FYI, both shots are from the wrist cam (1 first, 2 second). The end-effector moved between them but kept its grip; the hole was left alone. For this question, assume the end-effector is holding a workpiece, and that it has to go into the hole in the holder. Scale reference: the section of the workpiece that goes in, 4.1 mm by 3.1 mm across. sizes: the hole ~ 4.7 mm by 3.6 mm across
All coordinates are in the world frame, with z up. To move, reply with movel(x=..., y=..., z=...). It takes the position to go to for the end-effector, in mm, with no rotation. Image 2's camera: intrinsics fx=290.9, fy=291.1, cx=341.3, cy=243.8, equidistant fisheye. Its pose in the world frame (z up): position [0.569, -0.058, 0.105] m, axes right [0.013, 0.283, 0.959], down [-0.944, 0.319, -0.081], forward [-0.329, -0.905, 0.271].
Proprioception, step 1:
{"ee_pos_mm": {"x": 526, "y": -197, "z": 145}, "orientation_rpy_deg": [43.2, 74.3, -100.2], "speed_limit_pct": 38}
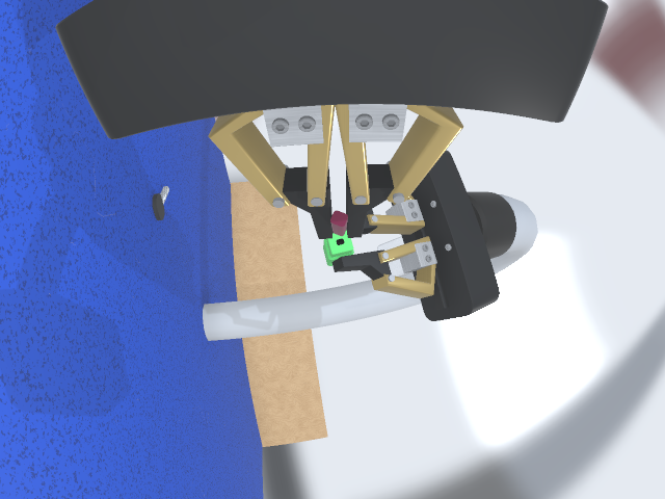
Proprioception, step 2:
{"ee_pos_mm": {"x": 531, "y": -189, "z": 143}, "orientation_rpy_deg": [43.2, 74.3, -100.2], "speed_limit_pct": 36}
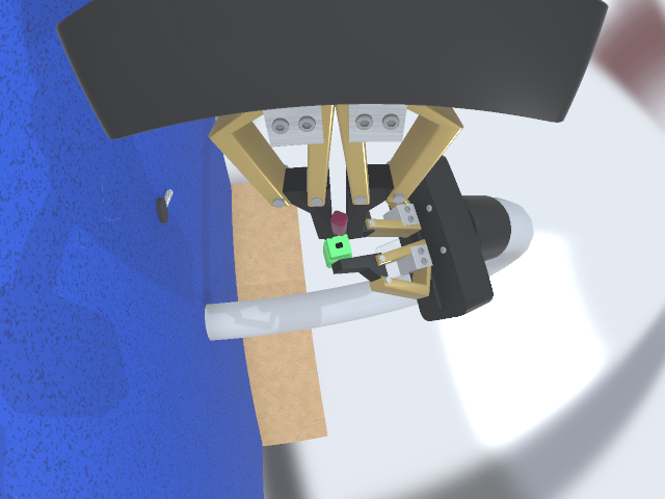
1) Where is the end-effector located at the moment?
{"x": 531, "y": -189, "z": 143}

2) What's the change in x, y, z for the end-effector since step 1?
{"x": 5, "y": 8, "z": -2}

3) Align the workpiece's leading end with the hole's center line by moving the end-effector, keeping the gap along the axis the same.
movel(x=531, y=-189, z=145)

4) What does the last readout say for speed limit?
36%
